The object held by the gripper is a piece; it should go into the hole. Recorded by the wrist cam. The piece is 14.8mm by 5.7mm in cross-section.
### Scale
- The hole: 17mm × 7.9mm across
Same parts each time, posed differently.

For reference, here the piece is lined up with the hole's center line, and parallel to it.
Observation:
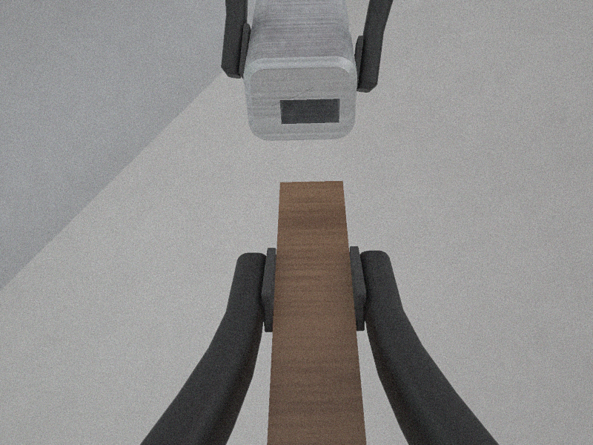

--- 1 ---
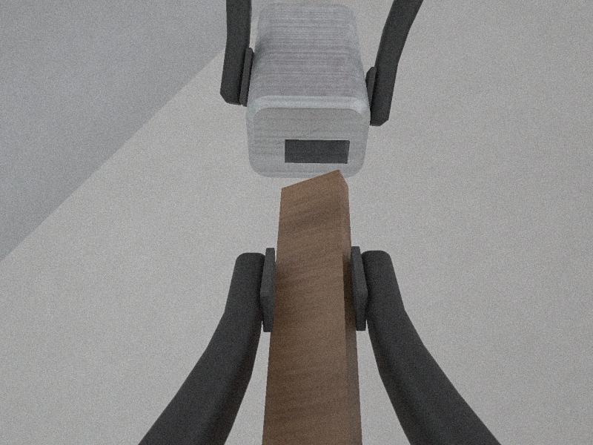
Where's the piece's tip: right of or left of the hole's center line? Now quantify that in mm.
Left, 1 mm
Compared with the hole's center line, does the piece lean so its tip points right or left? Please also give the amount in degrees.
Right, 1°
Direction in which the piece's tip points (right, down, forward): [0.03, -0.74, 0.67]

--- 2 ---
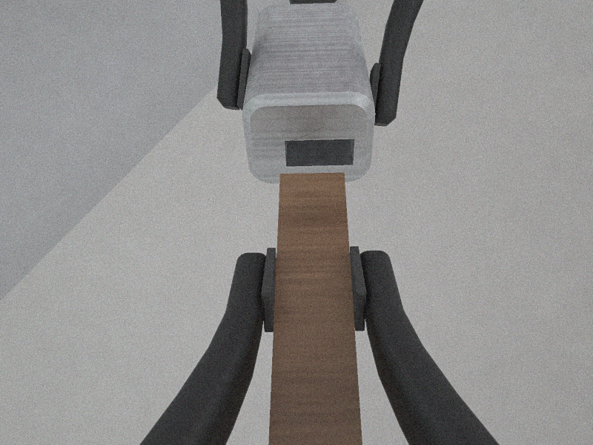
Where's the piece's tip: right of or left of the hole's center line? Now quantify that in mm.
Left, 2 mm
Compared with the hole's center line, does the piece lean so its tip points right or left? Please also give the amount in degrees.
Right, 1°
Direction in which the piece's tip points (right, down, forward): [0.01, -0.79, 0.61]

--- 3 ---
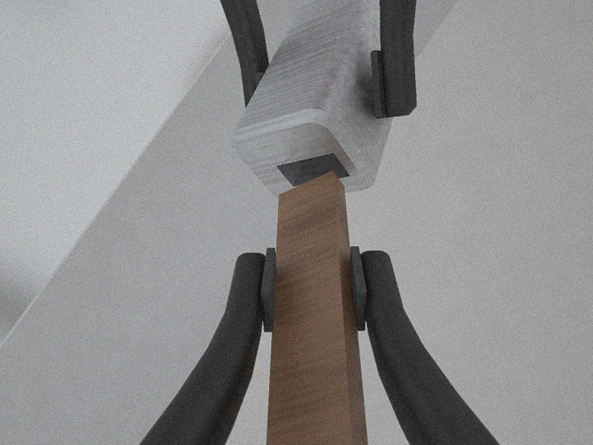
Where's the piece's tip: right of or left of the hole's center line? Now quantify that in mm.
Right, 1 mm
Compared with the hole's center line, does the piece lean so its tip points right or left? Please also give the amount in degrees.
Left, 14°
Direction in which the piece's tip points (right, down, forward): [0.01, -0.70, 0.71]

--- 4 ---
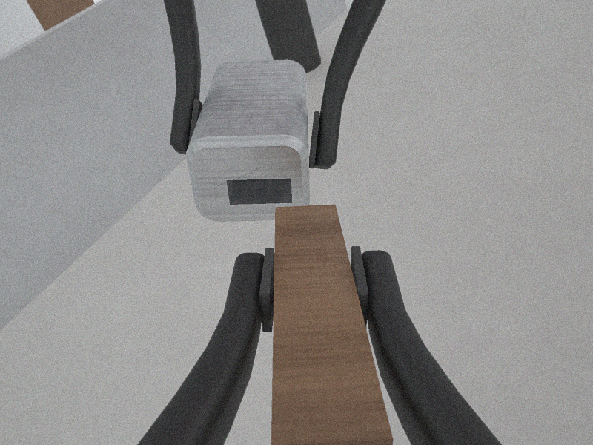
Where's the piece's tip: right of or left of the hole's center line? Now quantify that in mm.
Right, 12 mm
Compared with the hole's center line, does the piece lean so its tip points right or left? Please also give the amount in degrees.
Left, 1°
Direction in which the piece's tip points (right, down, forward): [-0.03, -0.44, 0.90]
